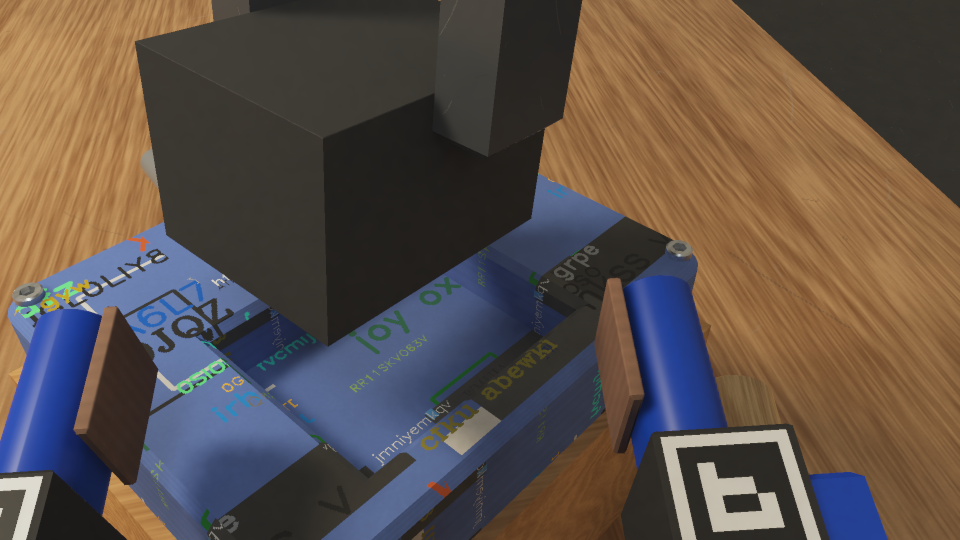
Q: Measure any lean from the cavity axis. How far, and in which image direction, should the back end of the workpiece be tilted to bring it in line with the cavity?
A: 5° to the left
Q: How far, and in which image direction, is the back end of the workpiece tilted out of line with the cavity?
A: 5° to the right
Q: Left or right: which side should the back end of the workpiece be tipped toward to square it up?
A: Left
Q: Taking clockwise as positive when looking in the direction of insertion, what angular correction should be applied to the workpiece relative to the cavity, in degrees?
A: 3°
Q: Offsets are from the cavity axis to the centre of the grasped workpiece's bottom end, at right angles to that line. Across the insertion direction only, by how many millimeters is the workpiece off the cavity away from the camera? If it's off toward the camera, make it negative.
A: -2.7 mm
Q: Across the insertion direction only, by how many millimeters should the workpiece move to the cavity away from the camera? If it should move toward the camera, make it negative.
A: +2.7 mm
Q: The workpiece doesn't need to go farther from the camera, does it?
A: Yes, it does.
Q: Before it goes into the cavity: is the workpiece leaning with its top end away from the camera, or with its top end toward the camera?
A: away
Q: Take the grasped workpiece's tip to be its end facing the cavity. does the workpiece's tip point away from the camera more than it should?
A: no
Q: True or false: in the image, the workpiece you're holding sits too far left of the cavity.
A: True
